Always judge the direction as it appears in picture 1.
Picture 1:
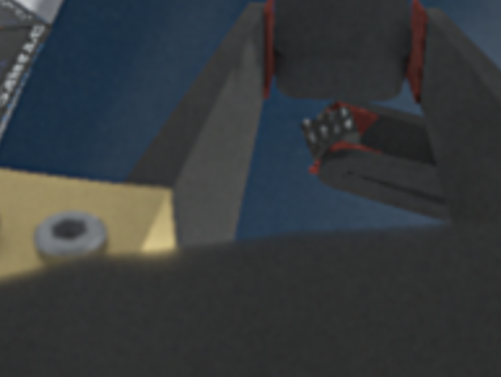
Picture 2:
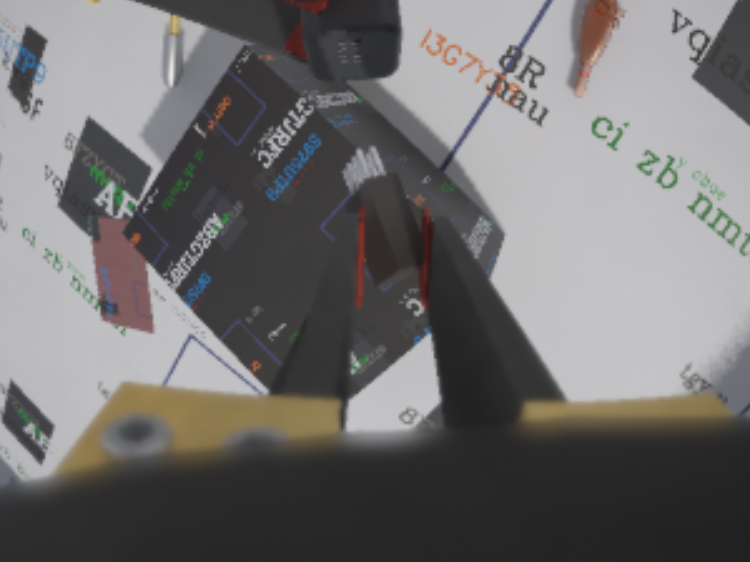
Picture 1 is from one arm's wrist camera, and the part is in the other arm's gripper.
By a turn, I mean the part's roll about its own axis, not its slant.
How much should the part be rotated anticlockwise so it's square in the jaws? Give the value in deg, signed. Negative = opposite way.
-20
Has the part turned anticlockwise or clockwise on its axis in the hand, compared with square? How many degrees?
anticlockwise, 20°
